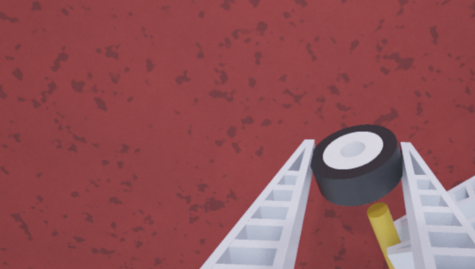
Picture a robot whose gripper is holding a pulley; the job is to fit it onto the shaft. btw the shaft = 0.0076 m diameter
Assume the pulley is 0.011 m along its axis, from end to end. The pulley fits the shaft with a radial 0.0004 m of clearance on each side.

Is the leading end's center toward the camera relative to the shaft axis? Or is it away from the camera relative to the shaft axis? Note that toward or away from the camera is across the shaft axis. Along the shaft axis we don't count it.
toward
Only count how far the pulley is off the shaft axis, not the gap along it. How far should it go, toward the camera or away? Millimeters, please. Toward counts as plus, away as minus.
-1.3 mm
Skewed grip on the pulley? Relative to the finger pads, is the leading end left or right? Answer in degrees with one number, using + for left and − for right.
-15.3
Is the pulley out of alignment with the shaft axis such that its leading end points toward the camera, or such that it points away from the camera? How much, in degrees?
away, 4.6°
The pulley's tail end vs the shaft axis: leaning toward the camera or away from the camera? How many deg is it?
toward, 4.6°
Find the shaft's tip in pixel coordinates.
x=377, y=209
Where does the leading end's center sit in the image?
x=361, y=176
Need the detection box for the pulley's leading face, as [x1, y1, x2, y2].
[319, 150, 404, 208]
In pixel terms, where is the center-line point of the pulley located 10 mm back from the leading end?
x=353, y=152
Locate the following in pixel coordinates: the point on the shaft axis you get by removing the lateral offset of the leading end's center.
x=362, y=173
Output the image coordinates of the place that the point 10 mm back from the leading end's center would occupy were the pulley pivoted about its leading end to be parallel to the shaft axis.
x=351, y=151
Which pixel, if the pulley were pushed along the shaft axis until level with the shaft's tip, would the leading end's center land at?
x=375, y=213
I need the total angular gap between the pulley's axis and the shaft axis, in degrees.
5.9°
